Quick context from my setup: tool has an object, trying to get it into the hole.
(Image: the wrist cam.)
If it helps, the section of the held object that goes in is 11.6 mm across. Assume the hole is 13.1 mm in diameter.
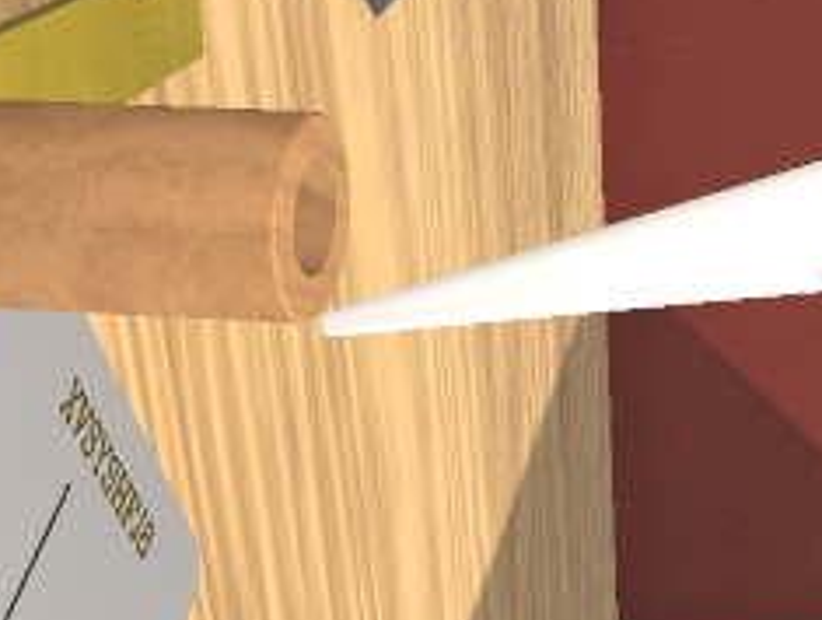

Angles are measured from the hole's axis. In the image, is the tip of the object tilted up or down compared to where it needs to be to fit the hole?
down
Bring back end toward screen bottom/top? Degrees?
Toward screen bottom, 12.5°
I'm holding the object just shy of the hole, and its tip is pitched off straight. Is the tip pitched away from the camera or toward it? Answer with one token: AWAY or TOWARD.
AWAY
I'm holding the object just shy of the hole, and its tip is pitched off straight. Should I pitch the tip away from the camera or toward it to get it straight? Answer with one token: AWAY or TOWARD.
TOWARD
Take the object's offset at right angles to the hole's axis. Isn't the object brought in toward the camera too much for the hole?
Yes
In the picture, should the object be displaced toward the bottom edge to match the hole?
No
